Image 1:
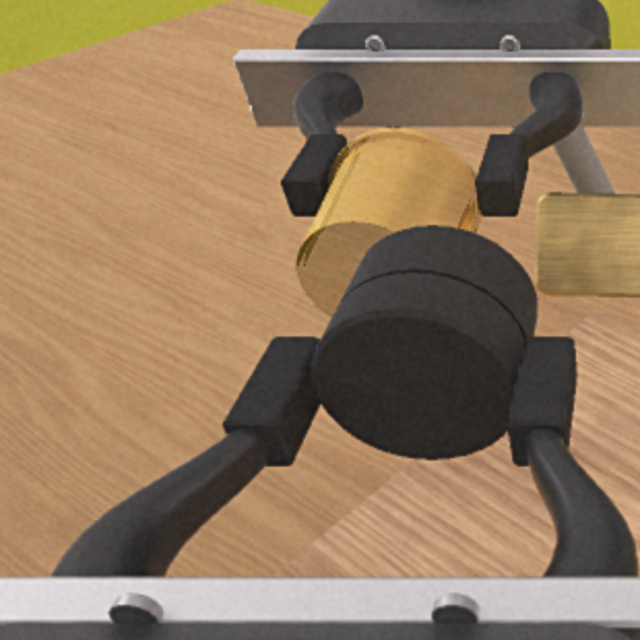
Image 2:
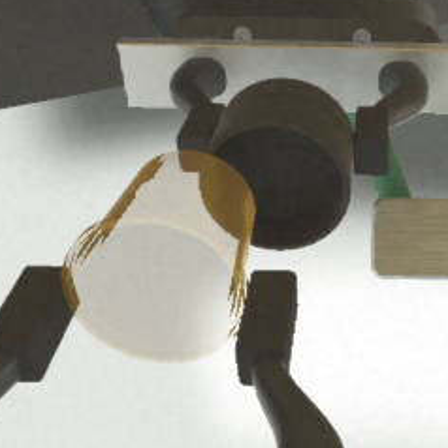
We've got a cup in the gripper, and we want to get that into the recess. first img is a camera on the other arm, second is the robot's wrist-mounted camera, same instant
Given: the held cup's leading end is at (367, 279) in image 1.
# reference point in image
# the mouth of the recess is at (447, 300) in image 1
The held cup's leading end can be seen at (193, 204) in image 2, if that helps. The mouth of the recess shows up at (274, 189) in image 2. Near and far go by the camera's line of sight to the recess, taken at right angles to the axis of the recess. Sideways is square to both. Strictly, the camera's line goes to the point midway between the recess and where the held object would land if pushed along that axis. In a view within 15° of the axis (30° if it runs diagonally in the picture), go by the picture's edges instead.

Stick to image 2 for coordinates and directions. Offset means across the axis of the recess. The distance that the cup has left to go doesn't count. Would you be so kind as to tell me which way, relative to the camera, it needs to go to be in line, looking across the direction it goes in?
Toward the camera
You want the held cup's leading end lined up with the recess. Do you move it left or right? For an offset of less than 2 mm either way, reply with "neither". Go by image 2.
Right
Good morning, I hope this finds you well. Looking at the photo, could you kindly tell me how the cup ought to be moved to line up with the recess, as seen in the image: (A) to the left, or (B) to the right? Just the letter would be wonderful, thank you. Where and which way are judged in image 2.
B
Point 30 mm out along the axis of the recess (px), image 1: (477, 213)
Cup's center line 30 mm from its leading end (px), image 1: (407, 197)
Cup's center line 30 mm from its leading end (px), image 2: (156, 292)
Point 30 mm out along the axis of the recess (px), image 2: (254, 272)
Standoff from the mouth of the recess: 5.9 mm
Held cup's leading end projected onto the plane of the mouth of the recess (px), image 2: (199, 190)
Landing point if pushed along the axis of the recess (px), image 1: (357, 298)
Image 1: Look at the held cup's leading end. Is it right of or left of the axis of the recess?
Left
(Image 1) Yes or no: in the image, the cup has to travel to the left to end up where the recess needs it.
No
